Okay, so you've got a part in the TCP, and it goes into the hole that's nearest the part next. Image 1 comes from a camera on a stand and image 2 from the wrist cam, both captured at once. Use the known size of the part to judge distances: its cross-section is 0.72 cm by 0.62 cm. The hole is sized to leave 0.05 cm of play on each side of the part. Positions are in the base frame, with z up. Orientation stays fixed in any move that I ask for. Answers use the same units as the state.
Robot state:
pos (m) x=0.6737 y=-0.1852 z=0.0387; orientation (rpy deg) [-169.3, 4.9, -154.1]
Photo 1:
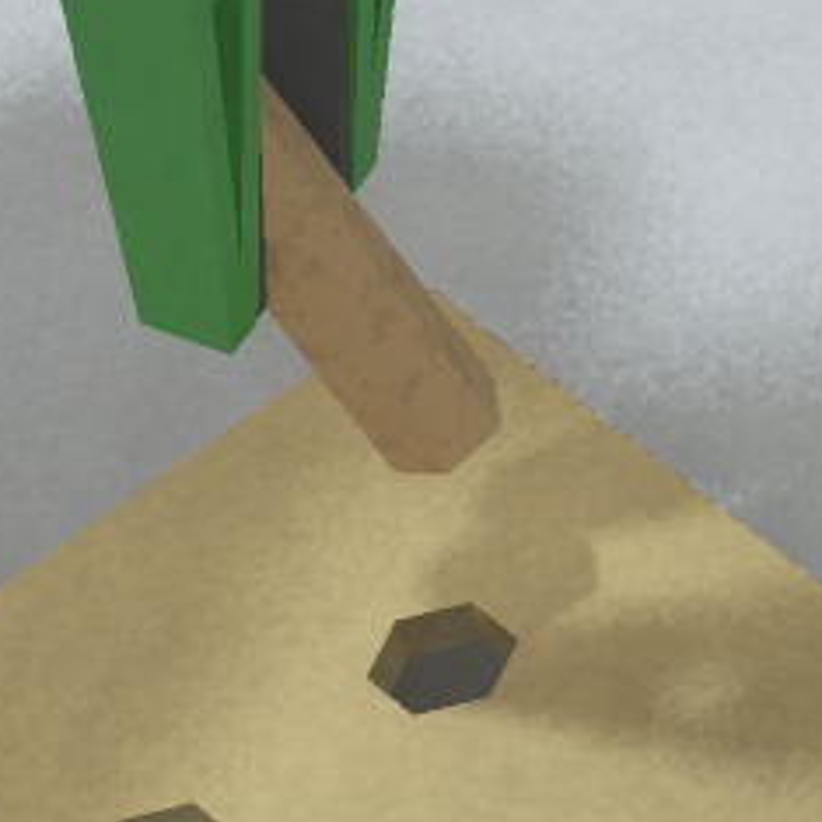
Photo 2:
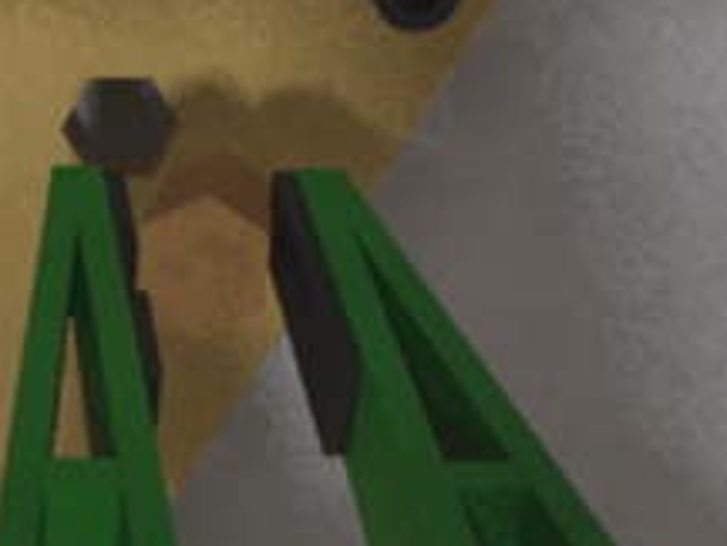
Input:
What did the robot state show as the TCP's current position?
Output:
x=0.6737 y=-0.1852 z=0.0387

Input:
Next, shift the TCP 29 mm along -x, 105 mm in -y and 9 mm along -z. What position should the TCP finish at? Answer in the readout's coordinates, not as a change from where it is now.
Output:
x=0.6447 y=-0.2902 z=0.0297
